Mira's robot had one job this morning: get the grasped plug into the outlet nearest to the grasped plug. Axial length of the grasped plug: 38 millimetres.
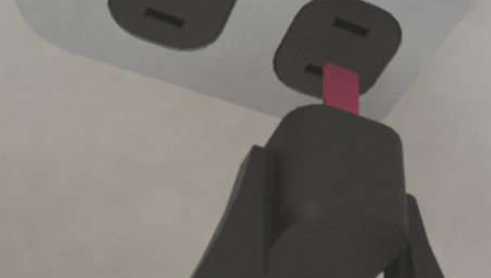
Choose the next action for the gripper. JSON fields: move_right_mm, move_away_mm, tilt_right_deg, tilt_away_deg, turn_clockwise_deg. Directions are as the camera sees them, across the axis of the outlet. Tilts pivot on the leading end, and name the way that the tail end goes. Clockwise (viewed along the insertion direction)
{"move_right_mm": 2.1, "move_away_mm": -0.5, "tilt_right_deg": 0, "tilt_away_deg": 0, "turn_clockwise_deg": -1}
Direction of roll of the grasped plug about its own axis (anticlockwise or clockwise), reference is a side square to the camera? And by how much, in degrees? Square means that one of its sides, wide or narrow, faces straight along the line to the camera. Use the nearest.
Clockwise, 26°
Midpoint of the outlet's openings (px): [336, 52]
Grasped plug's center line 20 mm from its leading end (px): [324, 176]
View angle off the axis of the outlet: 42°
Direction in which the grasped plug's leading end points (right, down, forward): [-0.01, -0.78, 0.62]
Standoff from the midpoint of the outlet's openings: 10.2 mm
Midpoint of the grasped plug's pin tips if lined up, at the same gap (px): [336, 89]
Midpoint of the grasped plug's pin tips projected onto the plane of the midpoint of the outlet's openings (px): [325, 53]
